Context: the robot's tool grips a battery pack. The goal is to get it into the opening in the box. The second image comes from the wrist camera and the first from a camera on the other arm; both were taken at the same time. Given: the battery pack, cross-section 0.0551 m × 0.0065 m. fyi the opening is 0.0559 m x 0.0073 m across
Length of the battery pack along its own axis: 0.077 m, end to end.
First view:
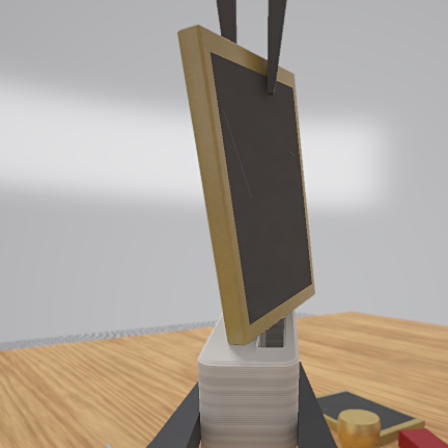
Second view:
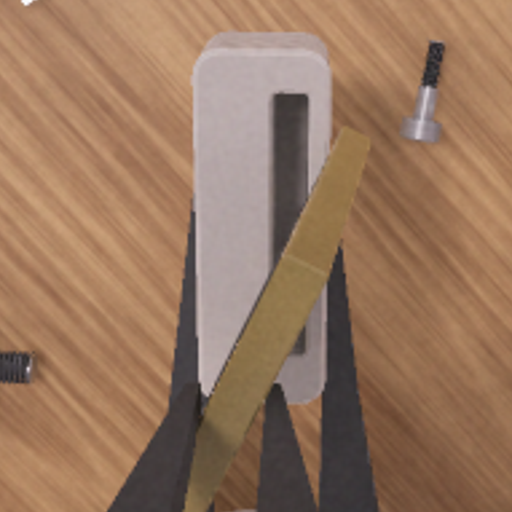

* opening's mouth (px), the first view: (273, 318)
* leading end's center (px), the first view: (278, 315)
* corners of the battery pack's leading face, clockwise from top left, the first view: (228, 344), (301, 294), (314, 294), (245, 345)
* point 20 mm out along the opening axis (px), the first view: (274, 260)
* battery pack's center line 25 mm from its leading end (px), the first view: (269, 241)
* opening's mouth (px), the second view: (289, 230)
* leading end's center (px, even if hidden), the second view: (298, 251)
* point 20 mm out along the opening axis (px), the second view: (288, 263)
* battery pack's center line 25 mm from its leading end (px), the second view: (279, 295)
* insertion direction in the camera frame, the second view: [-0.02, -0.33, 0.94]
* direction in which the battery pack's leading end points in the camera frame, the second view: [0.11, -0.33, 0.94]
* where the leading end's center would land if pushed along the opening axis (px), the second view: (298, 247)
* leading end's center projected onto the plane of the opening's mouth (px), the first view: (278, 321)

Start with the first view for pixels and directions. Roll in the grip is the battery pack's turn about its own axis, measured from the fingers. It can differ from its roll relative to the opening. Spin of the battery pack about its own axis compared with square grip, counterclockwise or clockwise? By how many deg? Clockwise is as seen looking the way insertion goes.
clockwise, 24.7 deg

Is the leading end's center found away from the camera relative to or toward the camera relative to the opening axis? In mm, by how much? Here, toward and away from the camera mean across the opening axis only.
toward, 3.6 mm

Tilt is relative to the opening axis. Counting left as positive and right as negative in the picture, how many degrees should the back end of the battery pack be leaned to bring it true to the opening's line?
-7.6°

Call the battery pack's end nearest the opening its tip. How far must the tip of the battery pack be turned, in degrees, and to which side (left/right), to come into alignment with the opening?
7.6 degrees, left

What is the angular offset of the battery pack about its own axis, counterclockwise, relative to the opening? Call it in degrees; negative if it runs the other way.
-24.7

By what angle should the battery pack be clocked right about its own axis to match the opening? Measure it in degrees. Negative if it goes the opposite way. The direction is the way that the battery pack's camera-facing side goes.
+24.7
